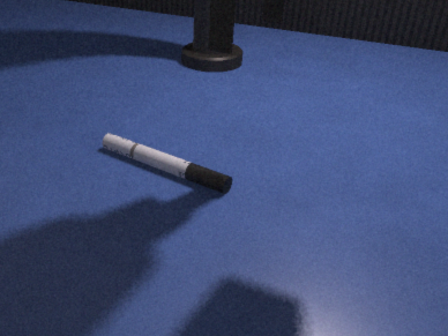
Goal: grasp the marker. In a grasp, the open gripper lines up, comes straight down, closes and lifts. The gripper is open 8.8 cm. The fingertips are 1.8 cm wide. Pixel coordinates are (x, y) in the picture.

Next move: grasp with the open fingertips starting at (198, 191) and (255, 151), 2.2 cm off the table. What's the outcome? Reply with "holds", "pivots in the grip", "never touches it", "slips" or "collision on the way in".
never touches it
